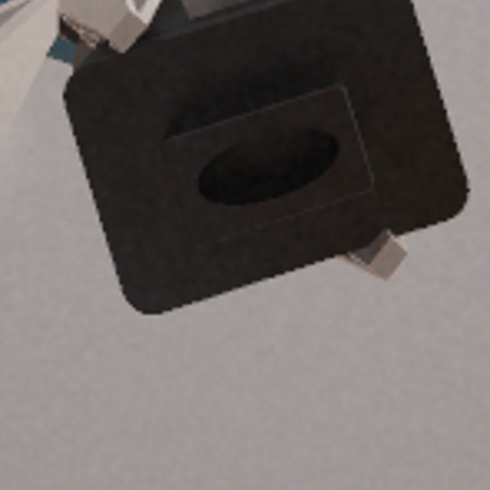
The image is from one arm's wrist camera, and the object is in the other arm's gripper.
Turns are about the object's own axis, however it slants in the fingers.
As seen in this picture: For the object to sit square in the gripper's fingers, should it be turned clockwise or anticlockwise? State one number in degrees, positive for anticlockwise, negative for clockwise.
31

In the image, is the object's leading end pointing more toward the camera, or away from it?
toward

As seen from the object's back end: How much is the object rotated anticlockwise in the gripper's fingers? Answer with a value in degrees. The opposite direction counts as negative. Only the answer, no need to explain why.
31
